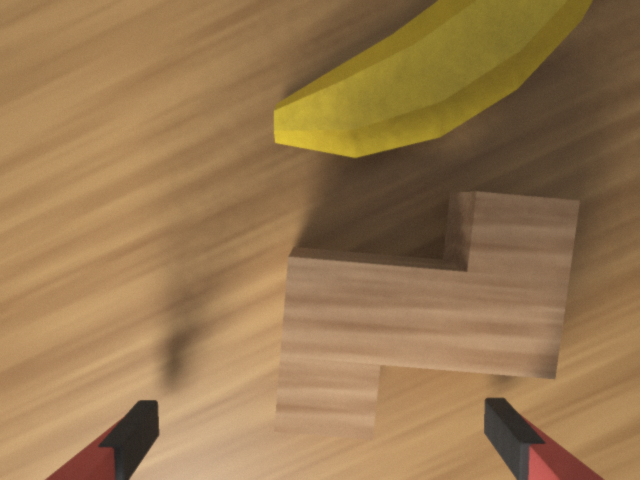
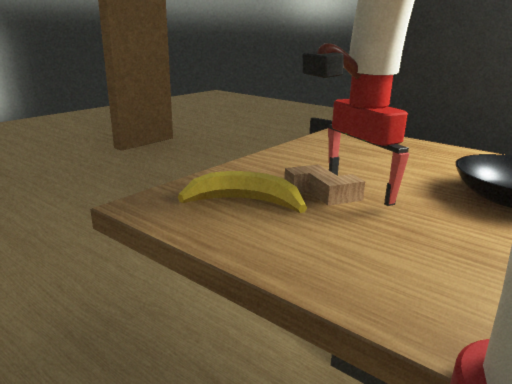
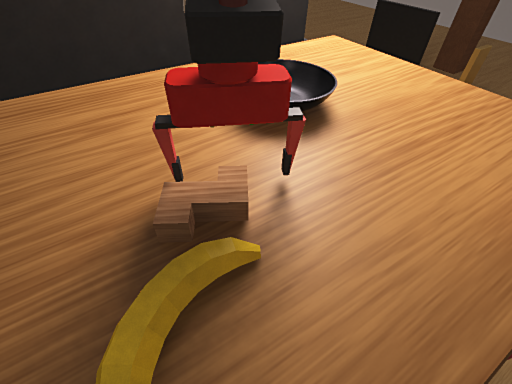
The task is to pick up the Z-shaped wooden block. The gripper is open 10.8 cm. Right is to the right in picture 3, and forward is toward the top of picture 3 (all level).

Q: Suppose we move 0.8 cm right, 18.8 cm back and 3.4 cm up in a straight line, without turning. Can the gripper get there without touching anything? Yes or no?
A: No
